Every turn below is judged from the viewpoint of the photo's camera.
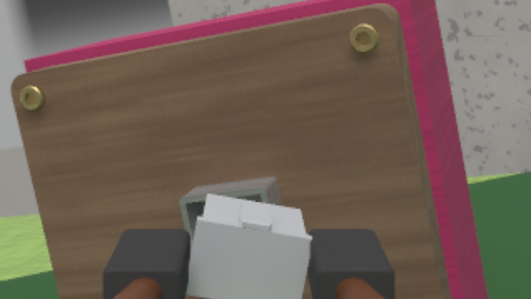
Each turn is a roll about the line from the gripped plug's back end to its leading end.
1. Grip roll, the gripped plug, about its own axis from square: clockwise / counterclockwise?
Clockwise
